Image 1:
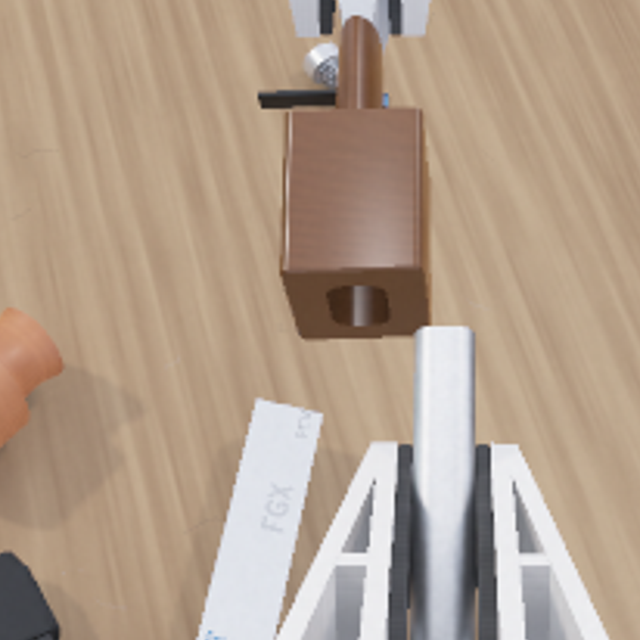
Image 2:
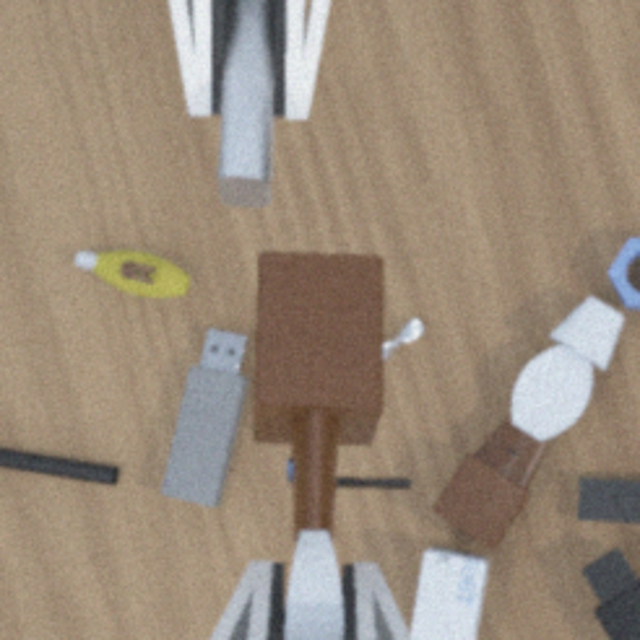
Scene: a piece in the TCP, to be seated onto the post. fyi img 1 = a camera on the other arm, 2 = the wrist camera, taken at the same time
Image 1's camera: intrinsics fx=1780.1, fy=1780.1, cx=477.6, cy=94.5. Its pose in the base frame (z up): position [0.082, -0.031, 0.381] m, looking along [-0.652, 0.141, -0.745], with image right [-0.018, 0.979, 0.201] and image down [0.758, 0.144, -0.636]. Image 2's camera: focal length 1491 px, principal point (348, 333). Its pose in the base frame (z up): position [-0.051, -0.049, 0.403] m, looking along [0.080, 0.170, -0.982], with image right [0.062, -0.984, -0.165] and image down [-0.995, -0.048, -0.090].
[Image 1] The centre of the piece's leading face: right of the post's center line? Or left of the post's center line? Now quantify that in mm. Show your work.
Leading end at (358, 306), post at (444, 348)
Gap along the axis ≈ 8.6 mm
Pushed straight on, it lands at (356, 378)
Its miss has a component of 87.9 px left
Scale that way ≈ 9.39 px/mm
Offset = 87.9 / 9.39 = 9.4 mm
Answer: Left, 9.4 mm
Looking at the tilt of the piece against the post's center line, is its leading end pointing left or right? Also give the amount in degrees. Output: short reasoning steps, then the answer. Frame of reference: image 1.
Leading end at (358, 306)
30 mm back along its center line: (360, 70)
If it were straight, that would be at (366, 76)
The difference has a component of 5.8 px left
At about 8.39 px/mm, that's 5.8 / 8.39 = 0.7 mm
Its back end leans asin(0.7 / 30) = 1° that way, so its leading end points right
Answer: Right, 1°
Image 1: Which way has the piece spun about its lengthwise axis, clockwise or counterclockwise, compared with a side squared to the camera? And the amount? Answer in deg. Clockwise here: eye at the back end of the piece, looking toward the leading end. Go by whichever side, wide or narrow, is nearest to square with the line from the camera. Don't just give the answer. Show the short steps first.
Across its leading end, its midline runs from (289, 308) to (428, 304)
Square to the camera, that would run from (288, 306) to (428, 306)
So it's rolled about 5° clockwise
Answer: Clockwise, 5°
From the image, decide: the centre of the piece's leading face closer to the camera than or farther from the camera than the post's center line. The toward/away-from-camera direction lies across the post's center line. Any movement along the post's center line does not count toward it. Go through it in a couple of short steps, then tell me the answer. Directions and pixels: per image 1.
Image 1: leading end at (358, 306), post at (444, 348)
Image 2: leading end at (318, 280), post at (244, 192)
Let g be the gap along the axis, d the offset away from image 1's camera, and s the offset to the right in image 1
s ≈ -9.4 mm
In image 1 it looks 4.6 mm out along the axis: 0.92 g - 0.39 d - 0.01 s = 4.6
In image 2 it looks 10.6 mm out along the axis: 0.94 g + 0.33 d + 0.03 s = 10.6
Solving: g = 8.6 mm, d = 8.6 mm
Answer: Farther
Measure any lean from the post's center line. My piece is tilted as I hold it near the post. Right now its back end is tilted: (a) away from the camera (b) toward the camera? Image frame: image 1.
b
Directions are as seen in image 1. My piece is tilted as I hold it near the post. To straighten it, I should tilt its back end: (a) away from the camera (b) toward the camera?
a
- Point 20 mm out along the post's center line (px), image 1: (446, 180)
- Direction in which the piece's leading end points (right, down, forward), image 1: [0.02, 0.88, -0.47]
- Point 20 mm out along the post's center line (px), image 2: (235, 348)
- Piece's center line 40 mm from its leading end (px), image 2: (312, 593)
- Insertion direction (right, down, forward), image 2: [0.04, -0.97, 0.24]
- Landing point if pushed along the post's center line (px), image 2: (320, 216)
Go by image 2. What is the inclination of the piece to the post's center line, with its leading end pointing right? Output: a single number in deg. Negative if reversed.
-1
